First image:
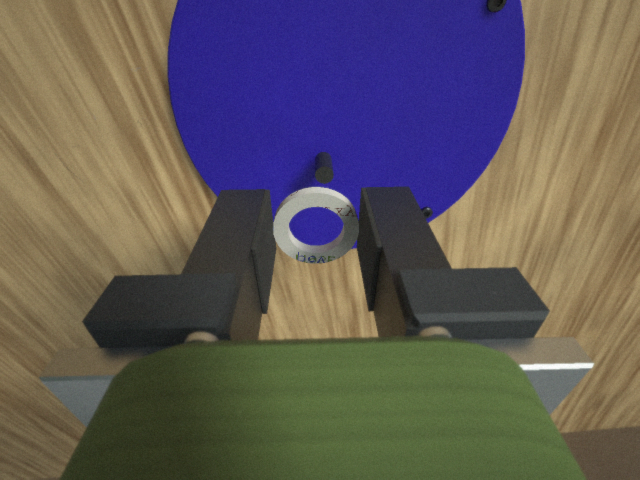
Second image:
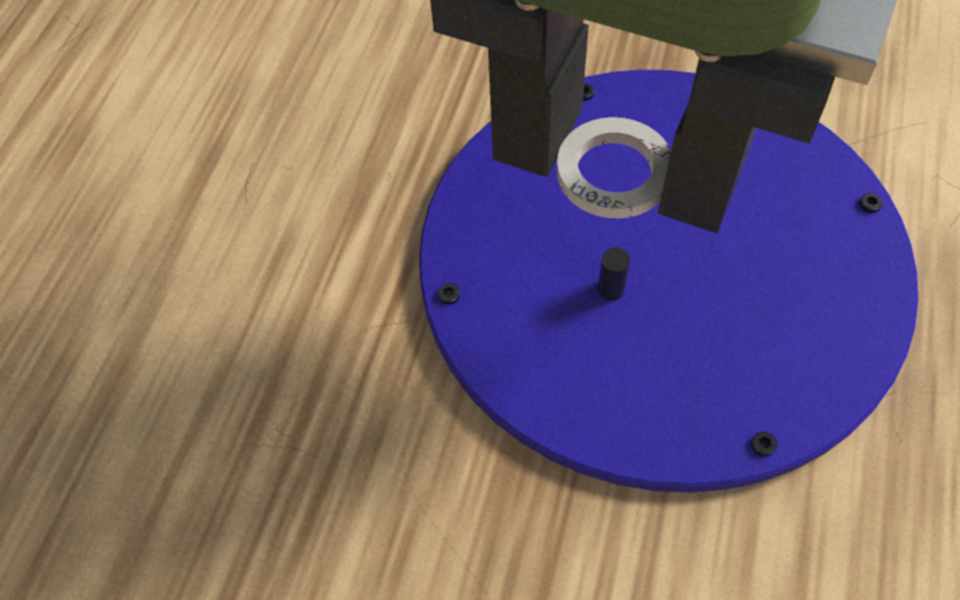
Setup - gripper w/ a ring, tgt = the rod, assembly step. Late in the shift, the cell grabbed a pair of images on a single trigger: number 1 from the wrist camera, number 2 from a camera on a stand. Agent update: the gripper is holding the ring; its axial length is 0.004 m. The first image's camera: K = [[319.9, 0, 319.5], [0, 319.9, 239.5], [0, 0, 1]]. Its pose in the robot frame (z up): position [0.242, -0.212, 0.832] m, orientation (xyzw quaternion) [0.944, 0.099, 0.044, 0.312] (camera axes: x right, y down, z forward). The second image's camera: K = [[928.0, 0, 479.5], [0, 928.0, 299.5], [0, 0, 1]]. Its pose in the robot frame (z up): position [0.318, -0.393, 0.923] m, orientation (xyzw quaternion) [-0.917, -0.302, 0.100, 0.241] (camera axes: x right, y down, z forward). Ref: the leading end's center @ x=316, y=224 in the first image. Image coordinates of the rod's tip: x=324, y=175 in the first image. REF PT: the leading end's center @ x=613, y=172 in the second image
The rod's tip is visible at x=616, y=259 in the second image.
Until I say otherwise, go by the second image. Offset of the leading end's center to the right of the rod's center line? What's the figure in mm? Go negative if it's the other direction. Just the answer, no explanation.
-3.8

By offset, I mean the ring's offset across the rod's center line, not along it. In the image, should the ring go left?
No

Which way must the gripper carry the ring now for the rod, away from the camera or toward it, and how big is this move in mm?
Toward the camera, 0.8 mm.

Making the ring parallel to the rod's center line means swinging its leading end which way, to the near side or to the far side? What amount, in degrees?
0 degrees

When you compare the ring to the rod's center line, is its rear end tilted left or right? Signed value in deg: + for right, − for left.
0
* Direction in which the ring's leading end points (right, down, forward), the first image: [-0.02, -0.60, 0.80]
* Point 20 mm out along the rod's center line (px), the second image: x=622, y=216
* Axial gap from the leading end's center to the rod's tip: 36.2 mm
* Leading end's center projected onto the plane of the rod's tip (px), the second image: x=602, y=254
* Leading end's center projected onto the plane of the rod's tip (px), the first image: x=315, y=175
